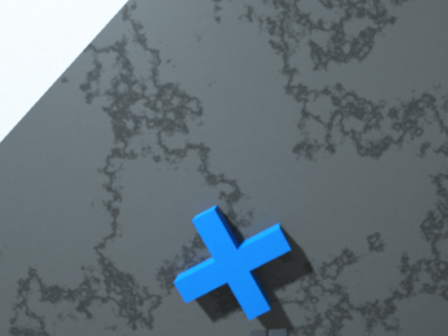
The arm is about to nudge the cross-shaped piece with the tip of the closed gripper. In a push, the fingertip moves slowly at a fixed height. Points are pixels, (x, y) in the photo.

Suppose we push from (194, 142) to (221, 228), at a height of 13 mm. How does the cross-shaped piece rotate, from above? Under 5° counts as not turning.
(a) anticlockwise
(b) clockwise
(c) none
c
